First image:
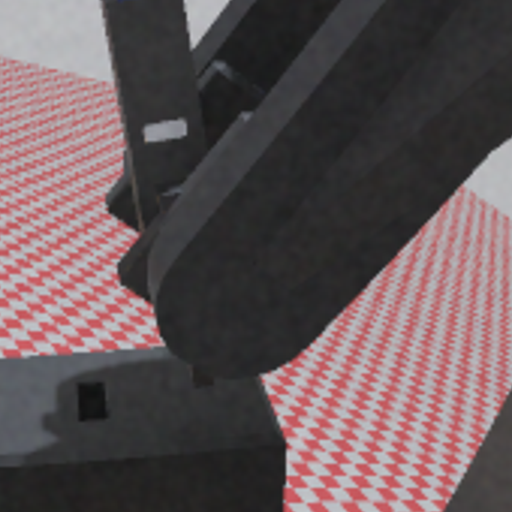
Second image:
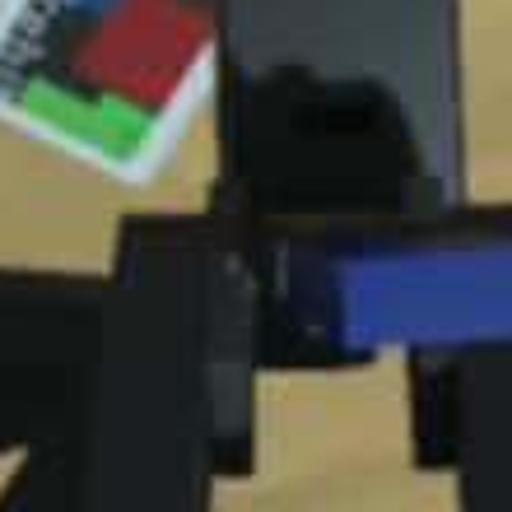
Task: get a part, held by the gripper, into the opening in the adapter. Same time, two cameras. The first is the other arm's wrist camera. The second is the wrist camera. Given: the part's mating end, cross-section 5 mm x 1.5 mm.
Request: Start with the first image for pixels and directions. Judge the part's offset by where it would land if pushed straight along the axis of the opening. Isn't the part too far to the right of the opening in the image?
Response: Yes
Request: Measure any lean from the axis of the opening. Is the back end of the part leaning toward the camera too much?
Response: No
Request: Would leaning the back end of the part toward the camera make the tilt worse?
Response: No
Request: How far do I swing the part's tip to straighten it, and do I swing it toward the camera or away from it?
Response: 4°, away from the camera
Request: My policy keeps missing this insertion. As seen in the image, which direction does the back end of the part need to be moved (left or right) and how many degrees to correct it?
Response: Right, 7 degrees
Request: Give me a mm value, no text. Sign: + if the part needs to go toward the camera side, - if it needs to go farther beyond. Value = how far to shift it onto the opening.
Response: -2.1
